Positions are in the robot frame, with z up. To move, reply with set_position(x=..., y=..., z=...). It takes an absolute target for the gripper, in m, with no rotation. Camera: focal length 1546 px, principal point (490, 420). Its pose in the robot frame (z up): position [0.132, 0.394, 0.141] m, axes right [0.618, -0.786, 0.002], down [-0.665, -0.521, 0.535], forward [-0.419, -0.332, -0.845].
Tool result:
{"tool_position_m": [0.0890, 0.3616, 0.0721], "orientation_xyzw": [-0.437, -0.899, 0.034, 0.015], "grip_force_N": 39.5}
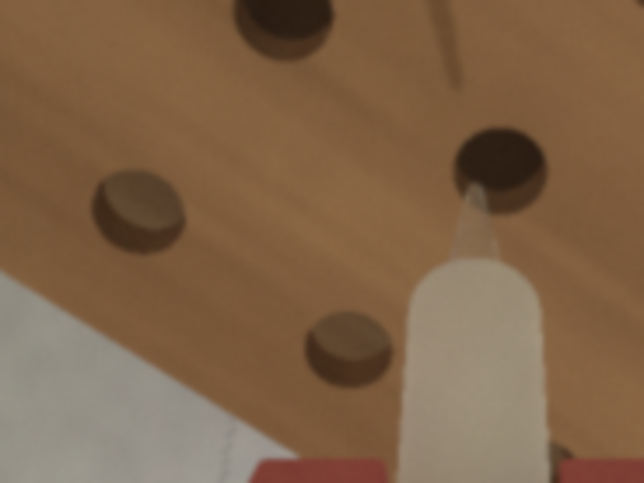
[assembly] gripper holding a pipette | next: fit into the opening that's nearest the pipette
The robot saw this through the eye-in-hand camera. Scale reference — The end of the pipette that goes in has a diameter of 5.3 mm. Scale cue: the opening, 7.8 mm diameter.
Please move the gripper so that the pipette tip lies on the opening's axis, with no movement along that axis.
set_position(x=0.0902, y=0.3600, z=0.0721)
